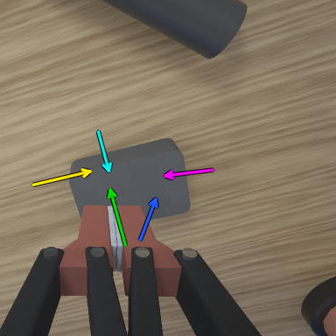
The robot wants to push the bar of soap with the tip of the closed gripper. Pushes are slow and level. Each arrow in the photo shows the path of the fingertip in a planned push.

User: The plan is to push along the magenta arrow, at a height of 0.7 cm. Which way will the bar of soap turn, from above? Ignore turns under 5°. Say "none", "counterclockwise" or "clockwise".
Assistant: none
